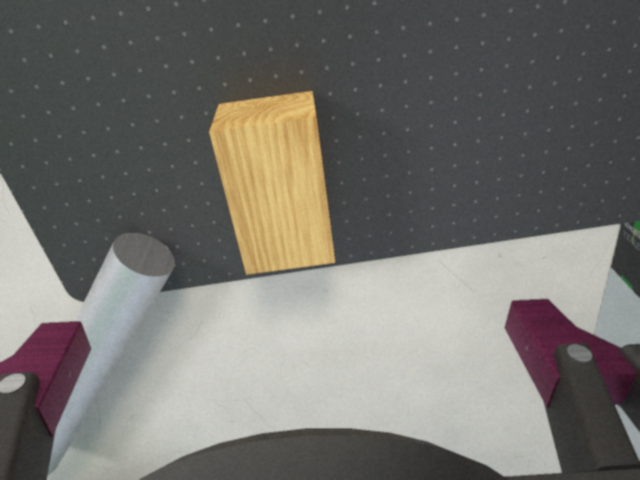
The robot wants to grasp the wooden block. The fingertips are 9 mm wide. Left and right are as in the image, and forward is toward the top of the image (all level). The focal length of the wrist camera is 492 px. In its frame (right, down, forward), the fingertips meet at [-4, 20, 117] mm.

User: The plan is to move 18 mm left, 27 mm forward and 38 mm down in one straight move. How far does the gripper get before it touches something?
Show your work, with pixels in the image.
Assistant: Path of the gripper's tip: [301, 325] to [229, 156]
Height above the table: 109 mm to 71 mm
Nothing is in the way.
Answer: All the way

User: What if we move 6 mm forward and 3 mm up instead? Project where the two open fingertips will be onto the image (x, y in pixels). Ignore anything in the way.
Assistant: [74, 326] and [518, 305]

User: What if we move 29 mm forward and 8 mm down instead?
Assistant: [64, 209] and [521, 192]
